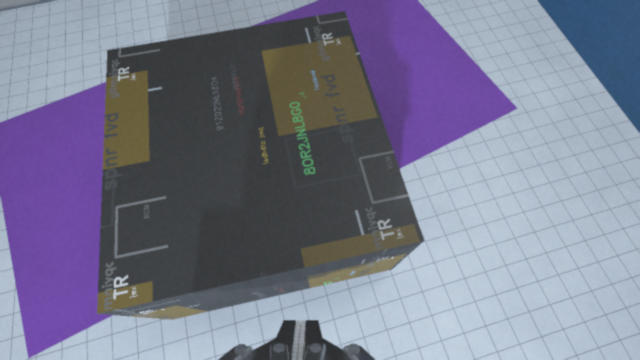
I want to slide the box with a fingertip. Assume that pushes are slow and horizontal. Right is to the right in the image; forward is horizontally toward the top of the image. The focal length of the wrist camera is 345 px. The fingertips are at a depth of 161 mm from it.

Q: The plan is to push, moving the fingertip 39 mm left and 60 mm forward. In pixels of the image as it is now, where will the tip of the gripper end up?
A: [230, 218]

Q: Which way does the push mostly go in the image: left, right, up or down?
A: up

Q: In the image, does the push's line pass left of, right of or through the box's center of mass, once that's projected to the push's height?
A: Left of it

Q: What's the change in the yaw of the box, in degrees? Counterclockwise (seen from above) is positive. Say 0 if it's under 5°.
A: -13

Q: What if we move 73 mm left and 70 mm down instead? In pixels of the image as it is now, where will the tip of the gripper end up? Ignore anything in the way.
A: [195, 339]

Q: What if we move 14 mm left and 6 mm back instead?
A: [270, 356]

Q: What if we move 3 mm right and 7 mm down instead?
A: [308, 341]

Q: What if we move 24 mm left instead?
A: [249, 342]

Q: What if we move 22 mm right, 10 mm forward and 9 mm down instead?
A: [346, 320]

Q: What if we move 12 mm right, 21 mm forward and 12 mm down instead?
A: [325, 296]
